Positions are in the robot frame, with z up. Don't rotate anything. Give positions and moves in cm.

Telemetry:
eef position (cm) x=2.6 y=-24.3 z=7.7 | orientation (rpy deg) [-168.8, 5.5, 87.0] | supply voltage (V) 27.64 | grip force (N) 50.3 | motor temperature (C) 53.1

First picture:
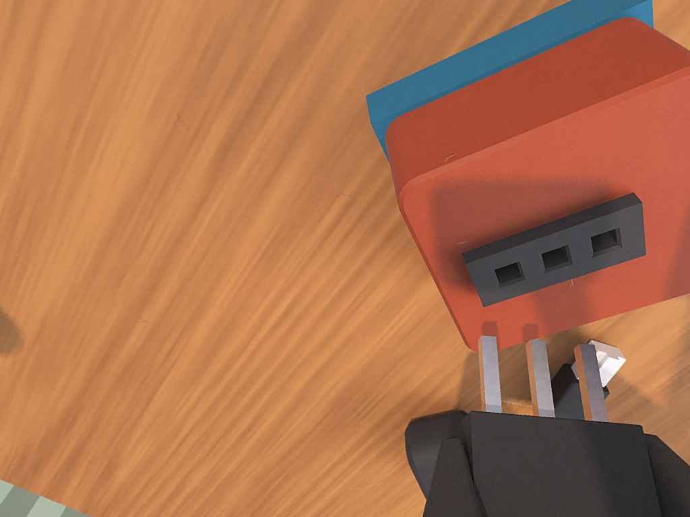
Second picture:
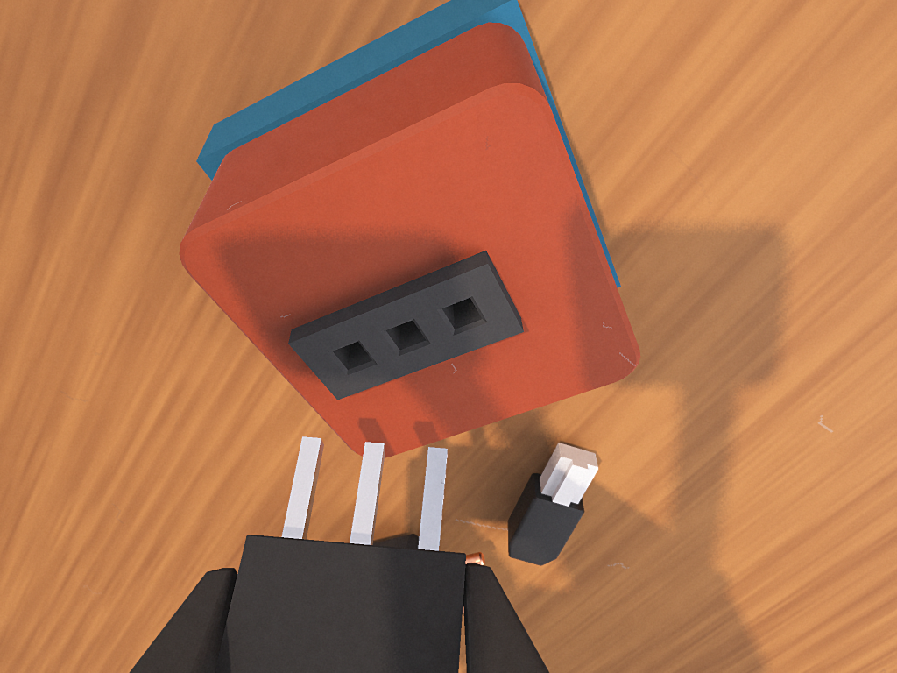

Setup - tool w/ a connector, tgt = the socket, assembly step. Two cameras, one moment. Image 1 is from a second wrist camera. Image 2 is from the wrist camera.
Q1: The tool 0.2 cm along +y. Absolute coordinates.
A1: x=2.6 y=-24.1 z=7.7
